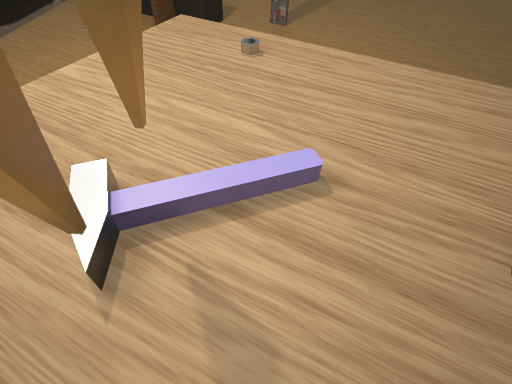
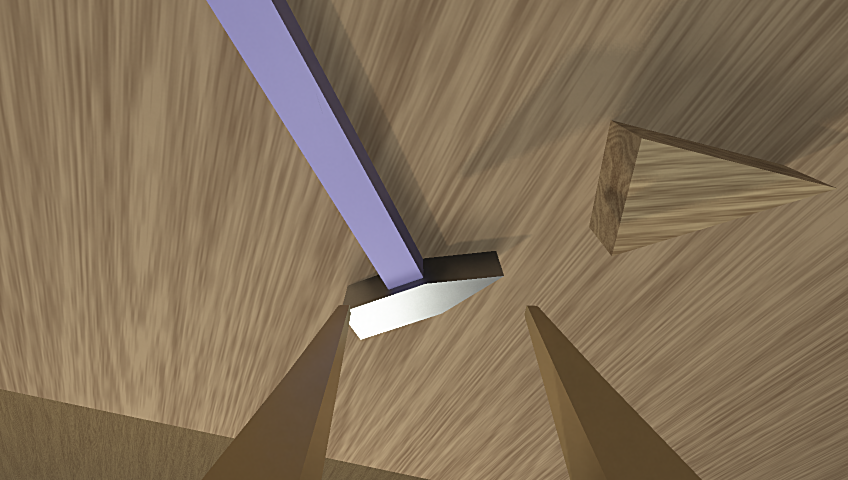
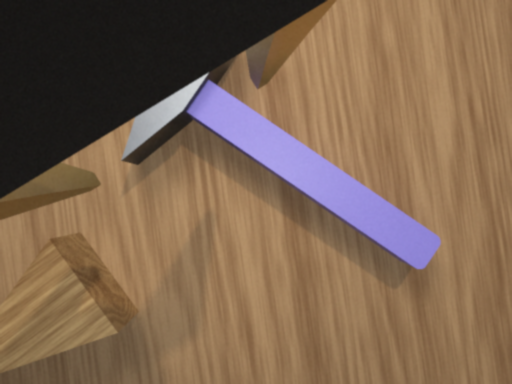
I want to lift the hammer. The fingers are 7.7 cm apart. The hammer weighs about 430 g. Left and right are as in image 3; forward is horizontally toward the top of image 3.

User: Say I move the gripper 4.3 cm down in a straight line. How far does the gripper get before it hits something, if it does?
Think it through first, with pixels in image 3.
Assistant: Path of the gripper's tip: [176, 131] to [195, 147]
Height above the table: 6.9 cm to 2.6 cm
Nothing is in the way.
Answer: All the way
